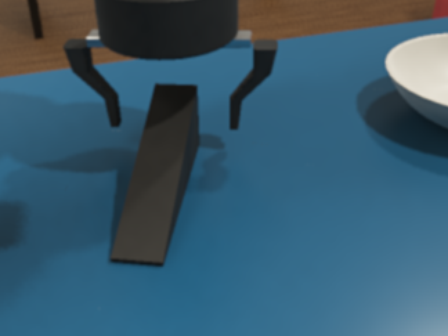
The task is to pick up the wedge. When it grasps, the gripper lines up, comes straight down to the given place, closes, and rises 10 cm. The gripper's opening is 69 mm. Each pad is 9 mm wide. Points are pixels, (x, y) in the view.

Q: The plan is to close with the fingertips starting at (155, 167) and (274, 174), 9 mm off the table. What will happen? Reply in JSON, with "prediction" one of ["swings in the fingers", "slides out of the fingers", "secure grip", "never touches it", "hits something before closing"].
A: {"prediction": "hits something before closing"}
